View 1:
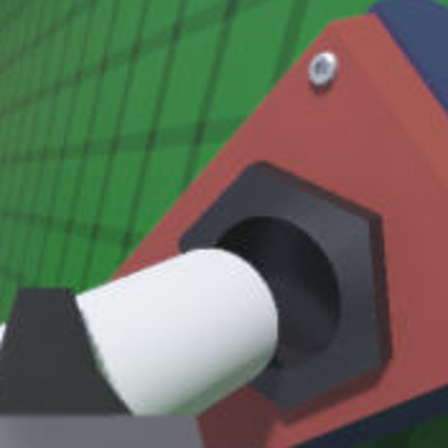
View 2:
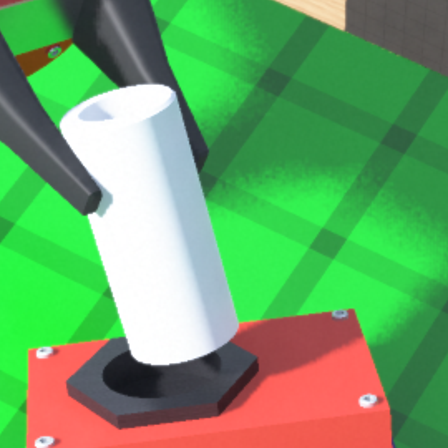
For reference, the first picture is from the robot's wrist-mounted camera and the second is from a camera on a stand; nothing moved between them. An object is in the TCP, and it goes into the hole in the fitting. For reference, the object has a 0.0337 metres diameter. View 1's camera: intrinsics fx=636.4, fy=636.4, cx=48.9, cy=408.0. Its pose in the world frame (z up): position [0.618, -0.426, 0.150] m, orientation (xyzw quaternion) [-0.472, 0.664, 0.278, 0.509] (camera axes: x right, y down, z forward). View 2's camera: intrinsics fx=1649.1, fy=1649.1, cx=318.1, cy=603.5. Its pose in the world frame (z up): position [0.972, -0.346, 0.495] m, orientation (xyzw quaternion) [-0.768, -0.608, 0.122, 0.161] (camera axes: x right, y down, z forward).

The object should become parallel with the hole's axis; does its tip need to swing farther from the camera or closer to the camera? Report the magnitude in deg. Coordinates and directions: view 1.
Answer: Closer, 9°
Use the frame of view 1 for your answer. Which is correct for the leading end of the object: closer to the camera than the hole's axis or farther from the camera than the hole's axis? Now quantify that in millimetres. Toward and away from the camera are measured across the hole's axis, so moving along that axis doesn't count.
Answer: Farther, 8.5 mm
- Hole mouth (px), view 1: (267, 295)
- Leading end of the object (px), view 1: (212, 319)
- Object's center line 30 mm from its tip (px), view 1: (131, 361)
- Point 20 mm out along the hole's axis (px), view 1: (209, 324)
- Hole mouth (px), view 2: (161, 369)
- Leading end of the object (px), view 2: (185, 337)
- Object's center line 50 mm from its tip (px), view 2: (139, 181)
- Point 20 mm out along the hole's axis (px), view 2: (153, 309)
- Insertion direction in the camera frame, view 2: [0.07, 0.81, 0.58]
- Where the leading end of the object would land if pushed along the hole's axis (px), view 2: (189, 368)
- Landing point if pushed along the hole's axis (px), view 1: (241, 305)
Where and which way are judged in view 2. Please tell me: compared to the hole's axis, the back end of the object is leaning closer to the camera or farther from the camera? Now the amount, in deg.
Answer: Farther, 2°
